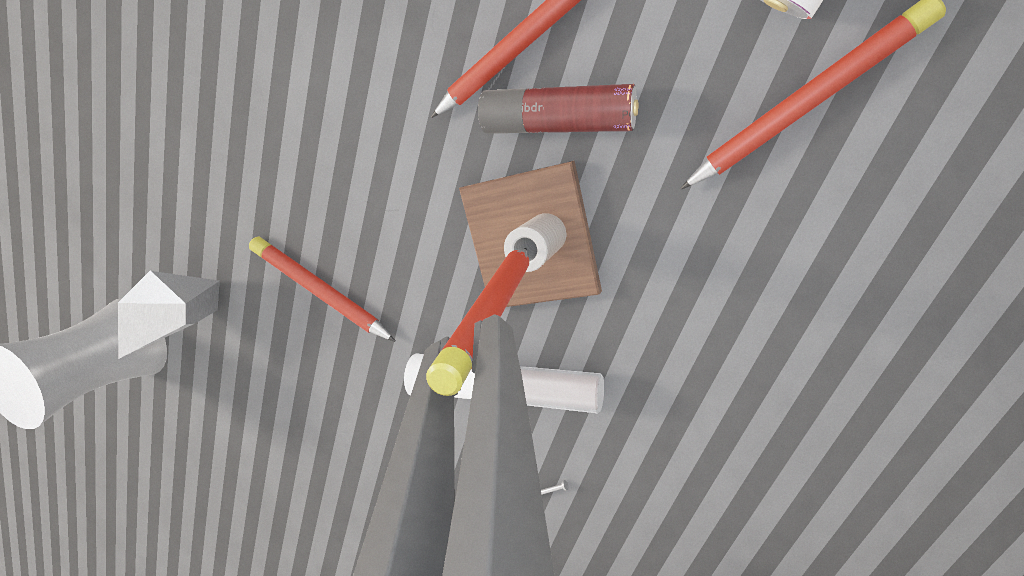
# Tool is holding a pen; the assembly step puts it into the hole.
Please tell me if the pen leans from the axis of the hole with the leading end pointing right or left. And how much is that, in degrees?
7° left
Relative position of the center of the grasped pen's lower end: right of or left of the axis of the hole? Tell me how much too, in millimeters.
1 mm right
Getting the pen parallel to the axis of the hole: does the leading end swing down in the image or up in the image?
Down
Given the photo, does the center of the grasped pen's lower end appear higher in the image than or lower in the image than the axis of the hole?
Higher
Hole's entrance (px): (525, 250)
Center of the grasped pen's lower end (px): (525, 248)
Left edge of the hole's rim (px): (513, 249)
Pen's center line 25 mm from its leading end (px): (512, 270)
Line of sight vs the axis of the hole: 23°
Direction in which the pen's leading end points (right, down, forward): [0.22, -0.38, 0.90]
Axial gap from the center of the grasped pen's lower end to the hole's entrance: 1 mm
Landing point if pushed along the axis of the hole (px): (526, 248)
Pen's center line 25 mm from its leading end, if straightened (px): (504, 265)
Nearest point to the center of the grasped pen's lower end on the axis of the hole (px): (524, 250)
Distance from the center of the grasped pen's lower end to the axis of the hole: 1 mm
